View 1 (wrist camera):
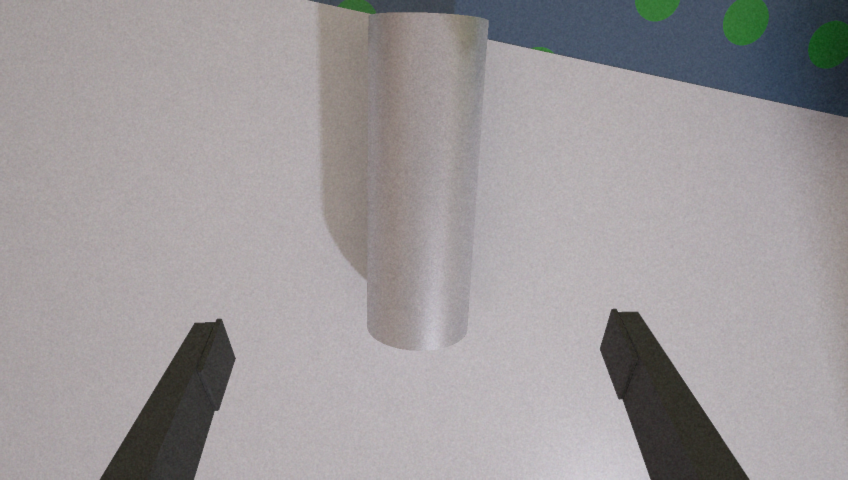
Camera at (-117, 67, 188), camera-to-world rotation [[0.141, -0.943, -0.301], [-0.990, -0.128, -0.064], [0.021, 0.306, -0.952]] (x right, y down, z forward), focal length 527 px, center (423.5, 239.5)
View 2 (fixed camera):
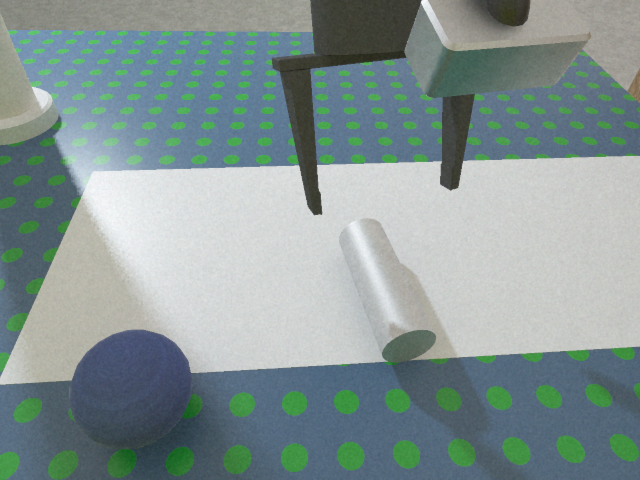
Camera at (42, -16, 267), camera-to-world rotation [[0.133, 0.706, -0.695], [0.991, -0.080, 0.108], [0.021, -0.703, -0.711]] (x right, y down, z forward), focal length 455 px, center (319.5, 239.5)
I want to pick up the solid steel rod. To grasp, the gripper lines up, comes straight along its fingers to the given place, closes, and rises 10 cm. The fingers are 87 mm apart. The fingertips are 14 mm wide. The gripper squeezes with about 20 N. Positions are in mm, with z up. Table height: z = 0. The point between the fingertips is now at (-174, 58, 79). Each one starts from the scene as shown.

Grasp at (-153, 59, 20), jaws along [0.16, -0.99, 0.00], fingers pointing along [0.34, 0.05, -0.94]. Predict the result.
It's held firmly, and lifts cleanly.

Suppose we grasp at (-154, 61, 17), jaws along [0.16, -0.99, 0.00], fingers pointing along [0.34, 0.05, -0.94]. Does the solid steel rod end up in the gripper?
Yes.

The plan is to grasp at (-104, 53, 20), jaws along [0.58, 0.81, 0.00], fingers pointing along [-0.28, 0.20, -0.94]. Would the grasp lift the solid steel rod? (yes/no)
no

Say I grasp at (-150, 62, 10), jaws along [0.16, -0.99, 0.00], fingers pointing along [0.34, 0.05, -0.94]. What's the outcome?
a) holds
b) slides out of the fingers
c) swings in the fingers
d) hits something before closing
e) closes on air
a

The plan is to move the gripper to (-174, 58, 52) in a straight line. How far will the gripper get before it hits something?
All the way
